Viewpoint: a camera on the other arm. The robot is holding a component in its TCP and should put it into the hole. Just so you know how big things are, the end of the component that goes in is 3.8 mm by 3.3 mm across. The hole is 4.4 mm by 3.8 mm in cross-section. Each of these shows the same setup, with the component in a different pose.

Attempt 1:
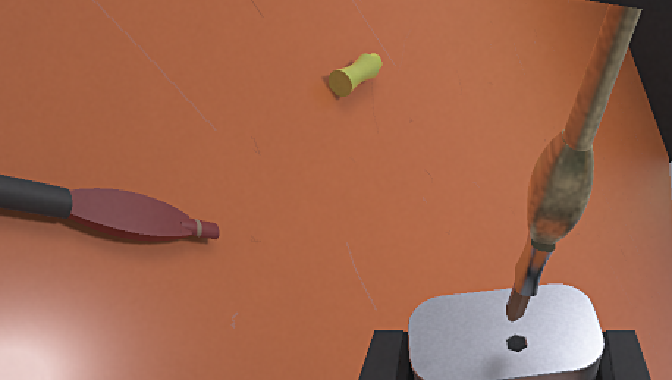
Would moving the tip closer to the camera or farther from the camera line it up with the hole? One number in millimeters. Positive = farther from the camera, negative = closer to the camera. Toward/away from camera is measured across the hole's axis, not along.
-0.8
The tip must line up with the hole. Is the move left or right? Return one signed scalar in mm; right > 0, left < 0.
+1.1
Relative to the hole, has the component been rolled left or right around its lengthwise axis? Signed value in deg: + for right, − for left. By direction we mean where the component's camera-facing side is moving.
-10
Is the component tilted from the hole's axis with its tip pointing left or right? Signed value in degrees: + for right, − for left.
-12
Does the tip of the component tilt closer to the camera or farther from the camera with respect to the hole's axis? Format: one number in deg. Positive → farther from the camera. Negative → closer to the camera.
-3
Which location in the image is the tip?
(511, 318)
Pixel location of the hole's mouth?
(516, 342)
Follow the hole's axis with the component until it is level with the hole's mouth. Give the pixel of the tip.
(511, 339)

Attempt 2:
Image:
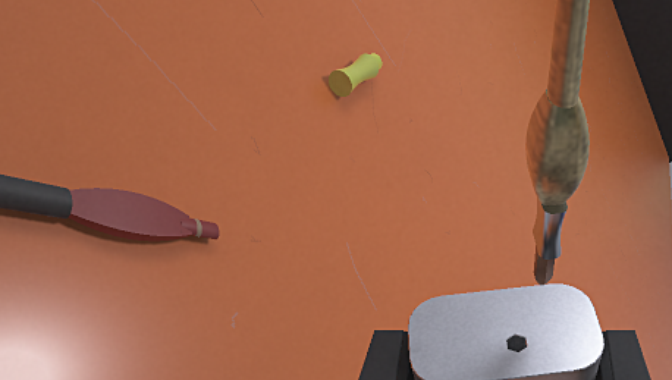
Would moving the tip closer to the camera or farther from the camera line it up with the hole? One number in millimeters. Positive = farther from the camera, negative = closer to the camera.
-7.6
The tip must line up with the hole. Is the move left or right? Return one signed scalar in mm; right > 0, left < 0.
-4.3
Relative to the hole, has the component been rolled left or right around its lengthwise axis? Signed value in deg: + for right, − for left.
+1
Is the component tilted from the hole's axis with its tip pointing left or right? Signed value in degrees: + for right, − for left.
-1
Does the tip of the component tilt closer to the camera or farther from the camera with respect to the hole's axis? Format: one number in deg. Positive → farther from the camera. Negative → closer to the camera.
+2
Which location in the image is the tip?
(542, 282)
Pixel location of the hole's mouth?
(516, 342)
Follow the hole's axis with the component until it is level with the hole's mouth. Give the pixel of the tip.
(539, 315)

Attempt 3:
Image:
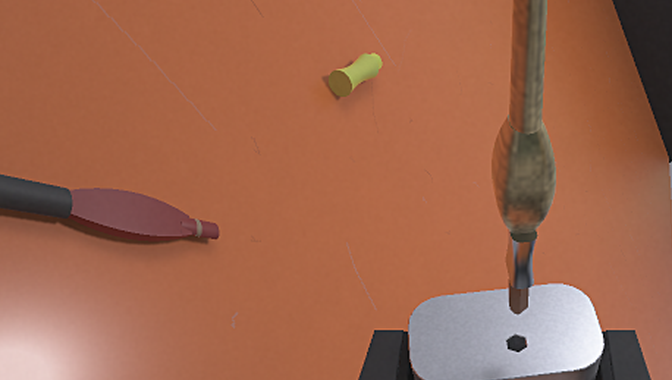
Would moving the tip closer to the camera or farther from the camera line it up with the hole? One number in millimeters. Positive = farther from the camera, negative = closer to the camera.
0.0
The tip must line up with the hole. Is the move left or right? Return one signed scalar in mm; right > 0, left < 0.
0.0
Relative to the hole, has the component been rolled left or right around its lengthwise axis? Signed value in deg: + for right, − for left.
0
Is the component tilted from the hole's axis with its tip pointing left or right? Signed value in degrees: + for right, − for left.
0
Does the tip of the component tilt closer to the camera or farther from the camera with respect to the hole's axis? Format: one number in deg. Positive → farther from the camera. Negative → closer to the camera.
0
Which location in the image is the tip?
(517, 311)
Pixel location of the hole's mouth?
(516, 342)
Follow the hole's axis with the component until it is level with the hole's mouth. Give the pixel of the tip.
(516, 342)

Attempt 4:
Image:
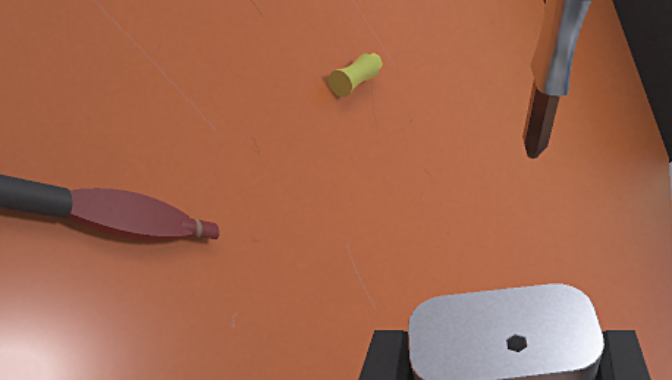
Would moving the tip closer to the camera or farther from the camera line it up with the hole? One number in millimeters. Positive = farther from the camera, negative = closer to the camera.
-2.7
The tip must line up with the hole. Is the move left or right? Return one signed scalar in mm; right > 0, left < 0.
-1.1
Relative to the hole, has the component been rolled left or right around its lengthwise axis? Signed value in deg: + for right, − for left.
-2
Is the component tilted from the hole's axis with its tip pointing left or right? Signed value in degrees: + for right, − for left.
-8
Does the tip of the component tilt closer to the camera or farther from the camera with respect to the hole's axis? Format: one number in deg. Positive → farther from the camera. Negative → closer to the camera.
-2
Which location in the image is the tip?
(531, 155)
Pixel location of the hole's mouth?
(516, 342)
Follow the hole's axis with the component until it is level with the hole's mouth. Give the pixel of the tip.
(522, 332)

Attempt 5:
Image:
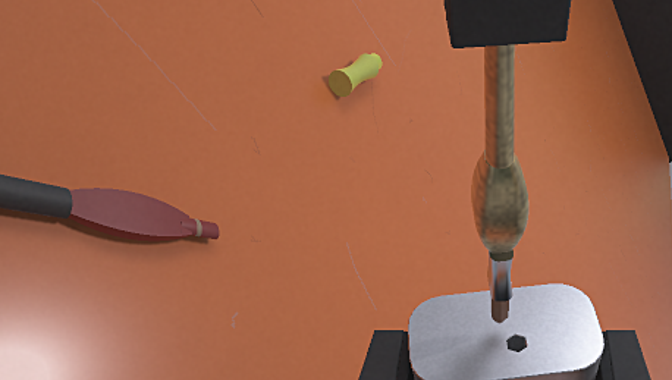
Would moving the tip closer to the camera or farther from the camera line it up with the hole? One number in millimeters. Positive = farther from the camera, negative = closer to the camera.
-3.6
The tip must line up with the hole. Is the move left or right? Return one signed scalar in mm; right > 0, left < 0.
+3.5
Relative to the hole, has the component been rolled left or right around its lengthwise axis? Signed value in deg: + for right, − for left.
0
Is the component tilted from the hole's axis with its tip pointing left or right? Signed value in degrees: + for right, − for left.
0
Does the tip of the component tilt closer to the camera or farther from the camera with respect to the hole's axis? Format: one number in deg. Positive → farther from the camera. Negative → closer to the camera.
+1
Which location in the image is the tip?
(499, 320)
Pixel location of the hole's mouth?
(516, 342)
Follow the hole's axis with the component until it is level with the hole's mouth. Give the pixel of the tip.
(499, 328)

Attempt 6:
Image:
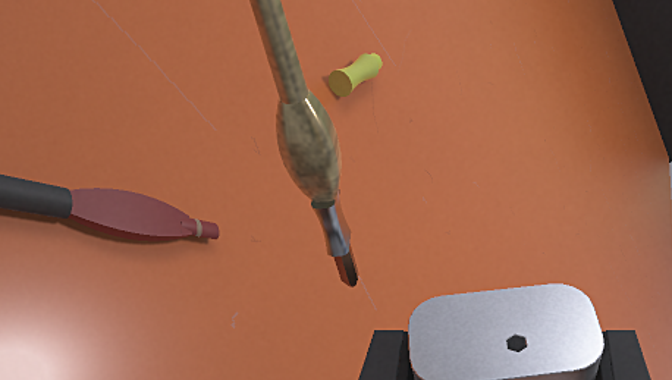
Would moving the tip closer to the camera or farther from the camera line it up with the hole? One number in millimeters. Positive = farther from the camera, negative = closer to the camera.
-16.6
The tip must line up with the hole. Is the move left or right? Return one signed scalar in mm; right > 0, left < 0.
+30.7
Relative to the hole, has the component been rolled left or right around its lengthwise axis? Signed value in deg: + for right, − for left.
-2
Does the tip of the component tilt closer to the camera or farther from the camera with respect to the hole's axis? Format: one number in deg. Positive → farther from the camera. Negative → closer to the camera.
-4
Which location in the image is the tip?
(352, 284)
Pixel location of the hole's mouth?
(516, 342)
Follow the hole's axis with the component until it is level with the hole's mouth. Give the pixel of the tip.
(358, 303)

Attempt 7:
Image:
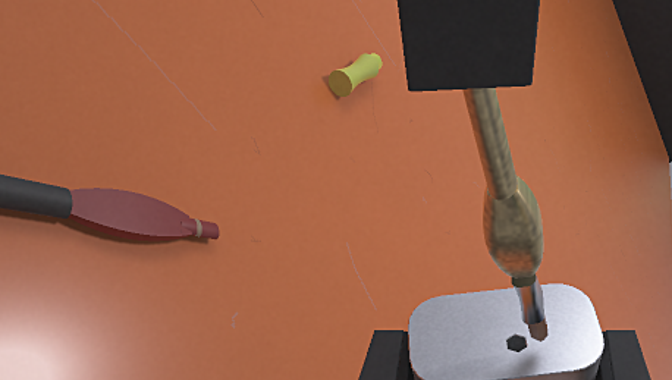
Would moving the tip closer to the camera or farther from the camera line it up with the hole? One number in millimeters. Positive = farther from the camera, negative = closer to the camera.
+0.8
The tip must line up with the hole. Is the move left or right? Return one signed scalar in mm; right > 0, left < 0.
-4.7
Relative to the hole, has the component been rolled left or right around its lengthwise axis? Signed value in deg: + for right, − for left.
-8
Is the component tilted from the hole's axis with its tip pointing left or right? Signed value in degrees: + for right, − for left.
+11
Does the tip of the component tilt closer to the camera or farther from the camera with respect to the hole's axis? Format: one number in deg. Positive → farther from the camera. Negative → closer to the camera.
+4
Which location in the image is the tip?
(540, 338)
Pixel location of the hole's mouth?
(516, 342)
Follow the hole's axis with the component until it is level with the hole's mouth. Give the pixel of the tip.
(539, 347)

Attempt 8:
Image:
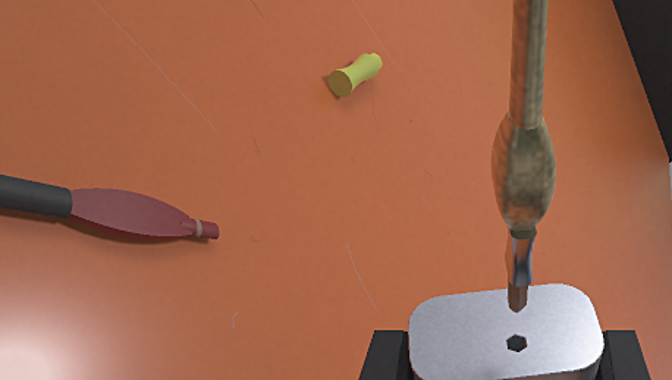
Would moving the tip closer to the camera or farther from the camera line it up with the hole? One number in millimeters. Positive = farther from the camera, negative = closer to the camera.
0.0
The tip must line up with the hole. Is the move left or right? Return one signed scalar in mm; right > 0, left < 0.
+0.2
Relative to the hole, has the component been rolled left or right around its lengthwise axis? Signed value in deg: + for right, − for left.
0
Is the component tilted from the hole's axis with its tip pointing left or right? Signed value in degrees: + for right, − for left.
0
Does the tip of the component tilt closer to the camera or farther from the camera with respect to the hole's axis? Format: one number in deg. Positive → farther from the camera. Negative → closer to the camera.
0
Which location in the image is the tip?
(516, 309)
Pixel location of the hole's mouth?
(516, 342)
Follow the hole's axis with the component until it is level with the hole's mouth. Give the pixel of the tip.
(515, 343)
